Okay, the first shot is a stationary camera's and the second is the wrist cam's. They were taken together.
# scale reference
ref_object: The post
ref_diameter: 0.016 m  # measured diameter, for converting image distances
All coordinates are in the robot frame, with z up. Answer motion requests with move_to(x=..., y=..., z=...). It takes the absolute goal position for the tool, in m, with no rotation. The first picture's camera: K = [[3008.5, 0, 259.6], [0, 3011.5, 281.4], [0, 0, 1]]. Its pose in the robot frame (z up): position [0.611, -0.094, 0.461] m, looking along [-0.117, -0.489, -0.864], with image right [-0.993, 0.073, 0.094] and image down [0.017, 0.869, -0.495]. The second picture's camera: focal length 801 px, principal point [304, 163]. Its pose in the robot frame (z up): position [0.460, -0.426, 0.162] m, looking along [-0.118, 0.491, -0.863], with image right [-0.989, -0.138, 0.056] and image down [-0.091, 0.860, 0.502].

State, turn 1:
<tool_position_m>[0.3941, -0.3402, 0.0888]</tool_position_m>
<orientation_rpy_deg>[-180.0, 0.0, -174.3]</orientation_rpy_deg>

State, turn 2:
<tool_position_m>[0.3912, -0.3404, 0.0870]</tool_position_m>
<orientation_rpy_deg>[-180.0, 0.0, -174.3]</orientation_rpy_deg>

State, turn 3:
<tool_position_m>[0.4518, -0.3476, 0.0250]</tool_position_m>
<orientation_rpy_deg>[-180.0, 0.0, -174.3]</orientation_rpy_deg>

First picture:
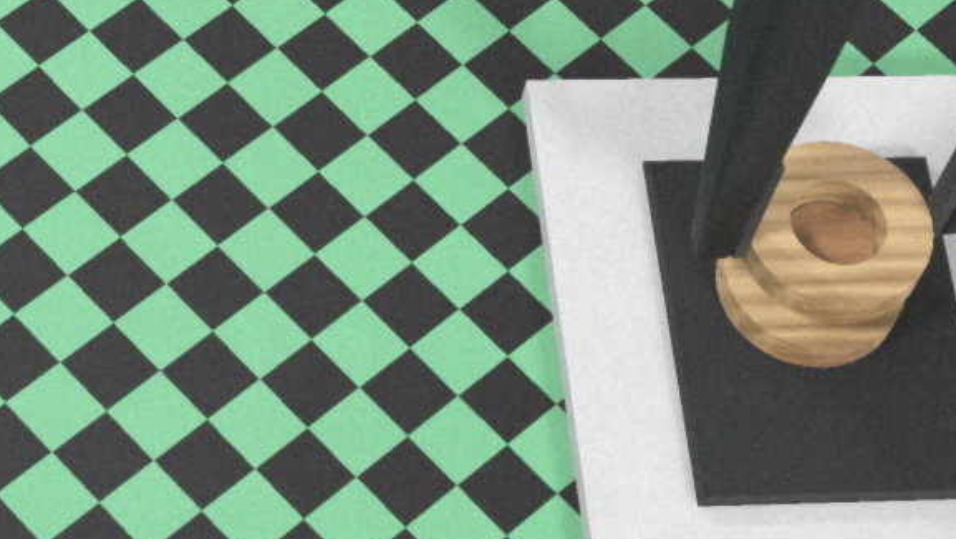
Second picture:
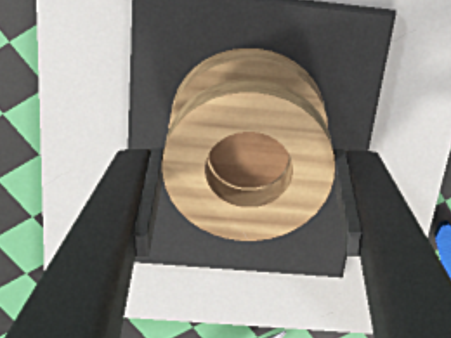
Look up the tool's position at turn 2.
[0.3912, -0.3404, 0.0870]
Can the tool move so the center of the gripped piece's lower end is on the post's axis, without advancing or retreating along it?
move_to(x=0.4518, y=-0.3475, z=0.0250)
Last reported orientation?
[-180.0, 0.0, -174.3]
